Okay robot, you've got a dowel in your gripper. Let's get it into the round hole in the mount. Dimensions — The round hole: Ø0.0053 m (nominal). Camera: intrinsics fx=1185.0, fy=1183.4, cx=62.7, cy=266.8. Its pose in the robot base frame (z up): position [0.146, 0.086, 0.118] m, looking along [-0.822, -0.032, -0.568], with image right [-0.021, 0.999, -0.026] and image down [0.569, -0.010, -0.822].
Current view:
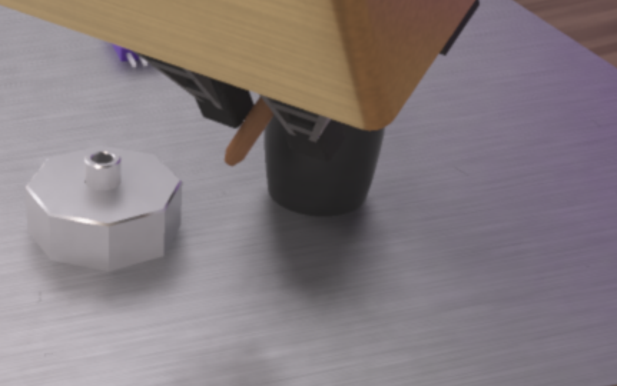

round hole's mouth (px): (102, 157)
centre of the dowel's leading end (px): (230, 161)
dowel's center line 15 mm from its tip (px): (259, 116)
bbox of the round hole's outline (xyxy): [91, 152, 113, 163]
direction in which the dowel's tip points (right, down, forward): [-0.30, 0.56, 0.77]
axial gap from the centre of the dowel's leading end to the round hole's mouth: 8 mm
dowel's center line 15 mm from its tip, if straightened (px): (233, 100)
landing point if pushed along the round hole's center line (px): (228, 192)
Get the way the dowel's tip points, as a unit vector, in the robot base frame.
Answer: [-0.31, -0.33, -0.89]
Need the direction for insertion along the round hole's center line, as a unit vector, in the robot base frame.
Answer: [0.00, 0.00, -1.00]
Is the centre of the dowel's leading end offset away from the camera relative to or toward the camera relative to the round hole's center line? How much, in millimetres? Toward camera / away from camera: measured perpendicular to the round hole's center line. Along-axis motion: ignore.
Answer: toward, 15 mm
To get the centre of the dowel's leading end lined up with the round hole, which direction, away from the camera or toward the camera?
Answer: away
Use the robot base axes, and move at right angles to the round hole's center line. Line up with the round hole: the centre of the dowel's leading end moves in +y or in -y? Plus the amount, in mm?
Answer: -y, 28 mm
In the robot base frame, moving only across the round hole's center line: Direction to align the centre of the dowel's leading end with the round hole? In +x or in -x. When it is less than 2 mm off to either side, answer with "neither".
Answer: -x
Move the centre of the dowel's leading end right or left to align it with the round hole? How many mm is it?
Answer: left, 29 mm
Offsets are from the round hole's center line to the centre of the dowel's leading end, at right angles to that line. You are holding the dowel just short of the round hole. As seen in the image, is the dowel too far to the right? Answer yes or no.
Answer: Yes
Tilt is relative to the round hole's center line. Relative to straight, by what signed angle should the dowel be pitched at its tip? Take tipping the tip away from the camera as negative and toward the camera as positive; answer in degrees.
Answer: +18°
